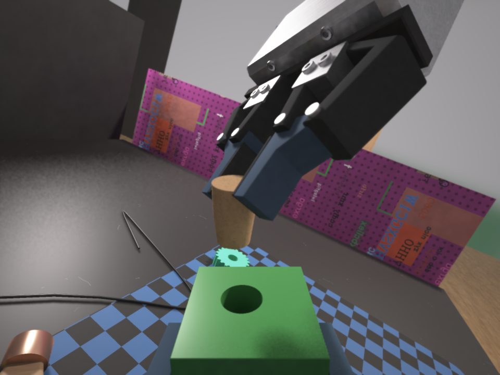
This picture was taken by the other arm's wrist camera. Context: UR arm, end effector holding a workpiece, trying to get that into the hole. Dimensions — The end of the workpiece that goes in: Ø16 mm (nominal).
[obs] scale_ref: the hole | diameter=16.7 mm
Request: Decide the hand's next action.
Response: Tilt the workpiece's tail end 2.2 deg left and 4.5 deg away from the camera, pivoting on its tip. Move the workpiece 0.0029 m right and 0.0069 m towards the camera. Then guide it straight in.
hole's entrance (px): x=241, y=298
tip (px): x=233, y=239
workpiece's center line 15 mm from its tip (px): x=234, y=205
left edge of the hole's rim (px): x=220, y=299
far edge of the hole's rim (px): x=241, y=284
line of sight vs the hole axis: 50.8 deg
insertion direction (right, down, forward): [0.00, 0.96, 0.29]
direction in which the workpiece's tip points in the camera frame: [-0.04, 0.93, 0.37]
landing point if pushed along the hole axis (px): x=234, y=287
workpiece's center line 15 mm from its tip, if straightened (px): x=232, y=204
